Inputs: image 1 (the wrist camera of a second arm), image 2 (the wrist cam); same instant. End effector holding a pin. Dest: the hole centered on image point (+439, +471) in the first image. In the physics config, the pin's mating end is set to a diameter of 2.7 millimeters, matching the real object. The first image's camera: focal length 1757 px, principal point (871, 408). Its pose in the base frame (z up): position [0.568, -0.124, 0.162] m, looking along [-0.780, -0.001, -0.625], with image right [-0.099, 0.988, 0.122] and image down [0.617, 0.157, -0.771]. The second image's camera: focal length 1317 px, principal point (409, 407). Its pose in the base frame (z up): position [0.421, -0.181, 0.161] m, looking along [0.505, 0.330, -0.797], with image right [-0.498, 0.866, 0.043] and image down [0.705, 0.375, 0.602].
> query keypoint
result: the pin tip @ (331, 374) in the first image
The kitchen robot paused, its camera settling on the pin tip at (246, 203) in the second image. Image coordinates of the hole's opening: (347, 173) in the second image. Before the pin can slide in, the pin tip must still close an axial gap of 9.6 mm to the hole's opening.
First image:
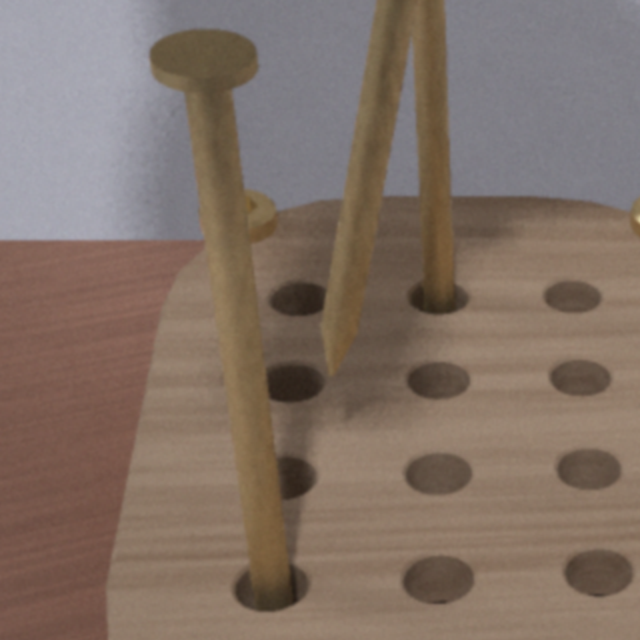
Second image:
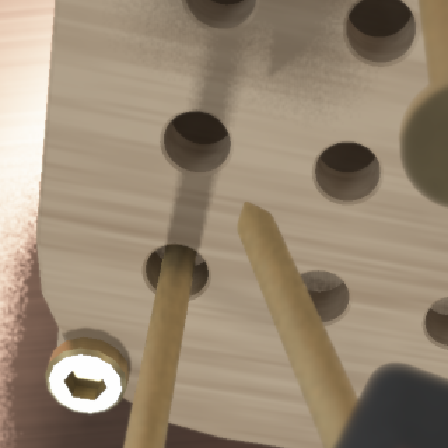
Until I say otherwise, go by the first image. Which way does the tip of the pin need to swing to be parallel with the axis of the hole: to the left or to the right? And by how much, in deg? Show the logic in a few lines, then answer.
Tip at (331, 374)
20 mm back along its center line: (372, 138)
If it were straight, that would be at (311, 150)
The difference has a component of 61.8 px to the right
At about 14.74 px/mm, that's 61.8 / 14.74 = 4.2 mm
Its back end leans asin(4.2 / 20) = 12° that way, so its tip points to the left
So: 12° right

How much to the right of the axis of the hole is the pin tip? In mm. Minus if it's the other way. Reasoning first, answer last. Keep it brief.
Tip at (331, 374), hole at (439, 471)
Gap along the axis ≈ 9.6 mm
Pushed straight in, it lands at (339, 468)
Its miss has a component of 98.8 px to the left
Scale that way ≈ 12.87 px/mm
Offset = 98.8 / 12.87 = 7.7 mm
So: -7.7

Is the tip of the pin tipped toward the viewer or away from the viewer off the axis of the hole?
Toward
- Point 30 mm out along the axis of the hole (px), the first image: (425, 152)
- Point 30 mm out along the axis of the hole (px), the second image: (350, 396)
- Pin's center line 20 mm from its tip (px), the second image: (302, 332)
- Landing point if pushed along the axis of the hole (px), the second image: (253, 145)

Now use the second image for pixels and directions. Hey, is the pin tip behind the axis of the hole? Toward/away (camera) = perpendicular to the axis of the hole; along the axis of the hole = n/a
No

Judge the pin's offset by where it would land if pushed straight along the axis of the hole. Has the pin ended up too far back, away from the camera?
No

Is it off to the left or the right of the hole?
left

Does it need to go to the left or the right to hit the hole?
right
